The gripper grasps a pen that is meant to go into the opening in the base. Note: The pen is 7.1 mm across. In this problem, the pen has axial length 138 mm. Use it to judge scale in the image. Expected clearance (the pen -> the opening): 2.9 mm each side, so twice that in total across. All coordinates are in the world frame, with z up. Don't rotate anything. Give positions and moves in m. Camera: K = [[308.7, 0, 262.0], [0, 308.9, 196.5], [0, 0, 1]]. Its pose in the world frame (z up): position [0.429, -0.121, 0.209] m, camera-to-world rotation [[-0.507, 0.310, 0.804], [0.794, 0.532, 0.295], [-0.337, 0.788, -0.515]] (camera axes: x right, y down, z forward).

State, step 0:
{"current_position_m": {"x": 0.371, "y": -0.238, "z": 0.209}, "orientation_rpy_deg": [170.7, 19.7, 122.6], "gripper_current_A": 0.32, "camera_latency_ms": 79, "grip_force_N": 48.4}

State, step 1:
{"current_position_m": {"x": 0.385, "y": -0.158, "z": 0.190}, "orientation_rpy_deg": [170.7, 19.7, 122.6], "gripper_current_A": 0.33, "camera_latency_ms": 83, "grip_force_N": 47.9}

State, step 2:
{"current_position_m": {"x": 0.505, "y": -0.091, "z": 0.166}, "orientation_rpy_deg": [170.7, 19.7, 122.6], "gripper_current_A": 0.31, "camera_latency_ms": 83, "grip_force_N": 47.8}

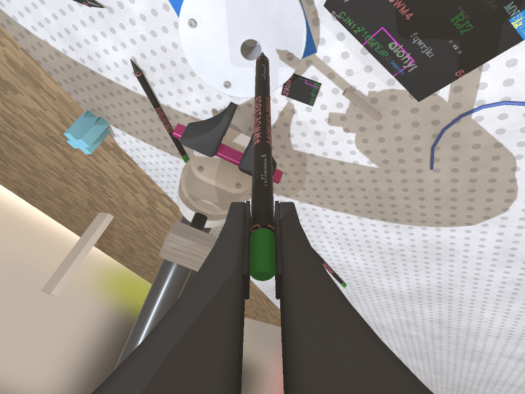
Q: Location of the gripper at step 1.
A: {"x": 0.385, "y": -0.158, "z": 0.190}

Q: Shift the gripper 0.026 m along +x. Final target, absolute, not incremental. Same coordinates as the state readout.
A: {"x": 0.531, "y": -0.091, "z": 0.166}

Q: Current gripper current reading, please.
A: 0.31 A
